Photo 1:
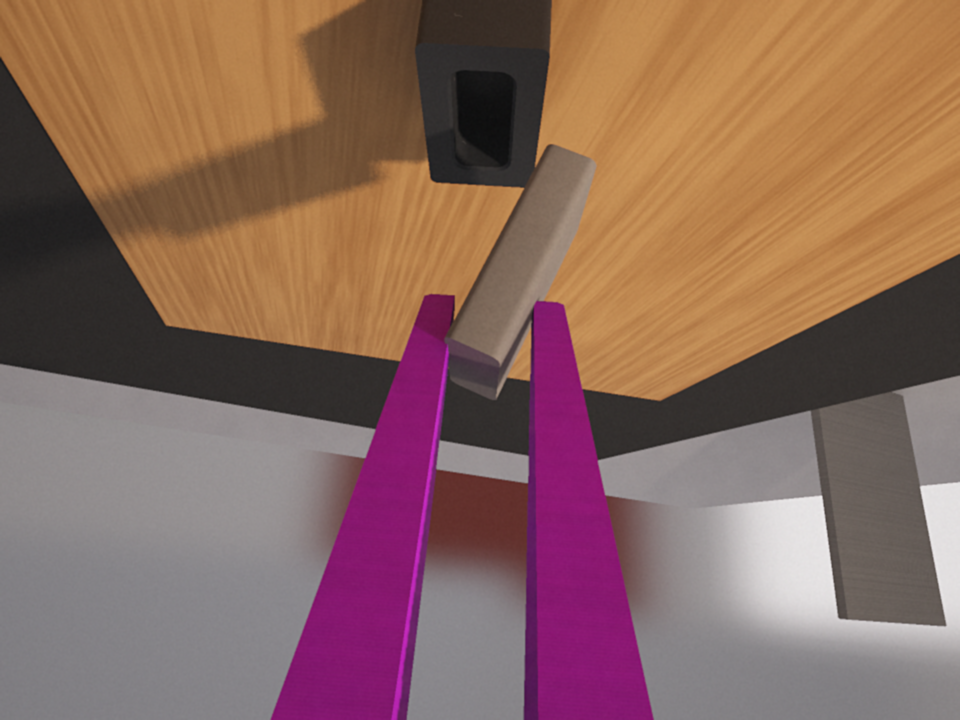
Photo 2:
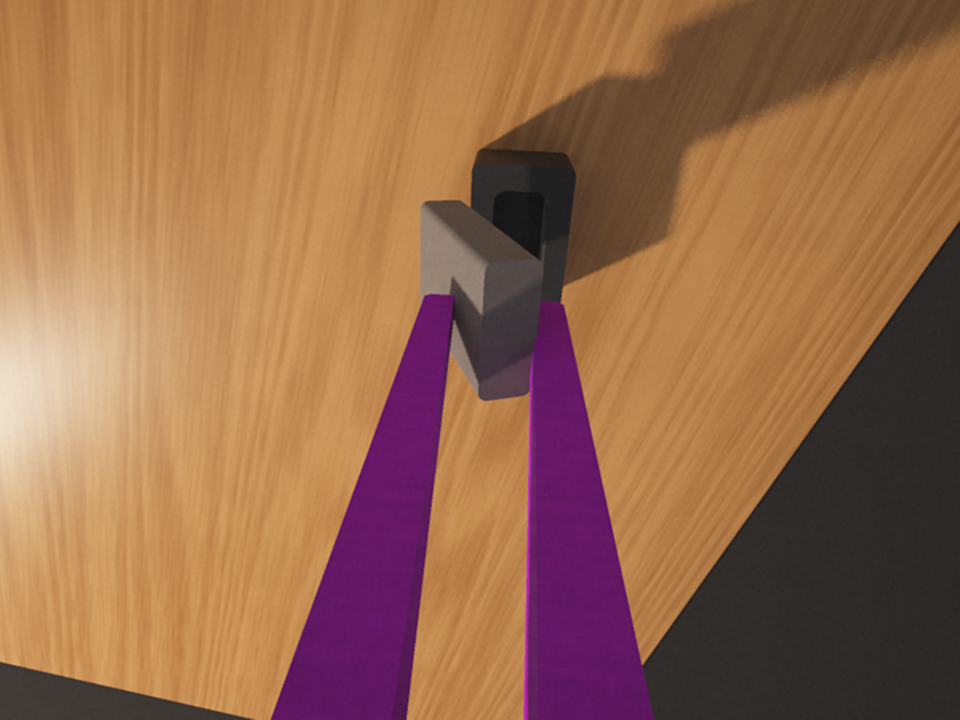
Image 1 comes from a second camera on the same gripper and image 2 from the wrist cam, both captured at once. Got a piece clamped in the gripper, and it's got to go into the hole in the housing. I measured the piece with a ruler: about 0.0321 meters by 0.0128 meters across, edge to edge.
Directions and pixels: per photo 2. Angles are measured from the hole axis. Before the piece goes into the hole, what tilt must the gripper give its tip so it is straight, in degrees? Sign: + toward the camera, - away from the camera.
+3.3°
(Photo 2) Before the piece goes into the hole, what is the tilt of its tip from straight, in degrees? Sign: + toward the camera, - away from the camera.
-3.3°
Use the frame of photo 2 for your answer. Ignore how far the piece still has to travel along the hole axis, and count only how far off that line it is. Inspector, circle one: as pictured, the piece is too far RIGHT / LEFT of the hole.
Left
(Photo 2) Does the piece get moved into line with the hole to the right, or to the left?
right
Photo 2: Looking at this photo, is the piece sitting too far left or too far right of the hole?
It's sitting too far left.
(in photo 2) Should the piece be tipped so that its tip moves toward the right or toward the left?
Its tip should move toward the right.
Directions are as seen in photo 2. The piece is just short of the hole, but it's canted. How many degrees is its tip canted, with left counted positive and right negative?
+21.2°
